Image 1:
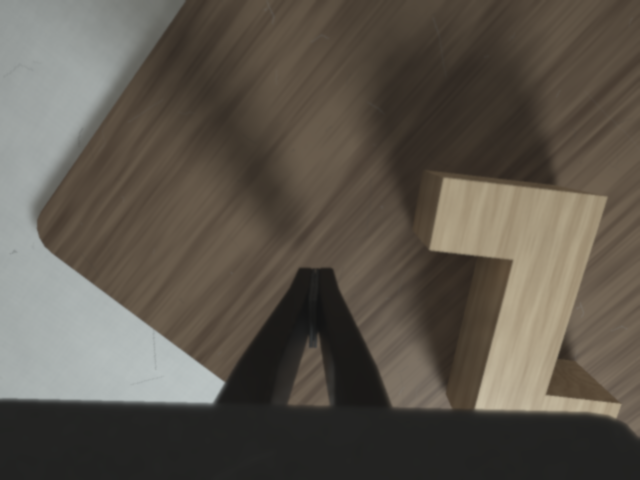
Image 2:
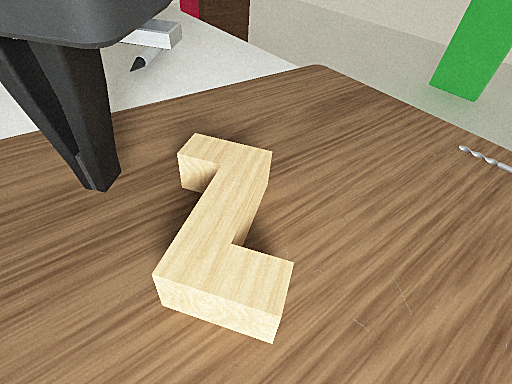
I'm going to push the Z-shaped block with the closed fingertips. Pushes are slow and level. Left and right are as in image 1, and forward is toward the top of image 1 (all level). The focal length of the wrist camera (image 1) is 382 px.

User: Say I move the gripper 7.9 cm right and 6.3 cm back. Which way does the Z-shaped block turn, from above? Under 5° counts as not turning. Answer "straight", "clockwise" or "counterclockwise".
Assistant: counterclockwise
